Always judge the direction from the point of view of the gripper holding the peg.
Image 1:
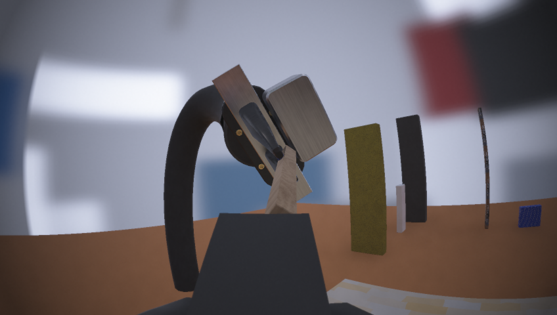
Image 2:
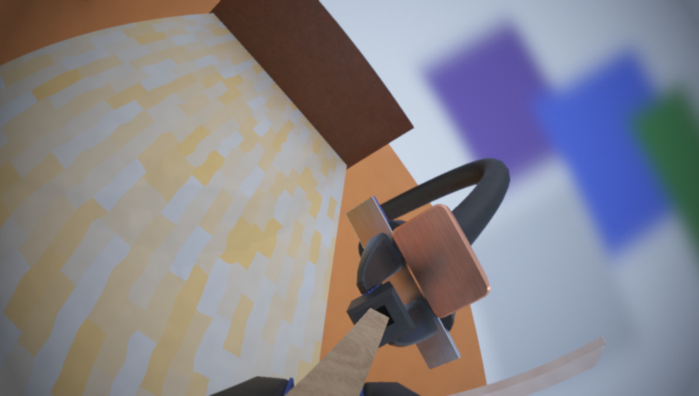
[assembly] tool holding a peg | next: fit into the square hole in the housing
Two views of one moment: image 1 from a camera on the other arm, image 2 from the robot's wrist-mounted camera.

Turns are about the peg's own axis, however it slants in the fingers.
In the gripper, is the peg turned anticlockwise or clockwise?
clockwise
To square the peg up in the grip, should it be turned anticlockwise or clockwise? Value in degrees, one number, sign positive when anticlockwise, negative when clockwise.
28
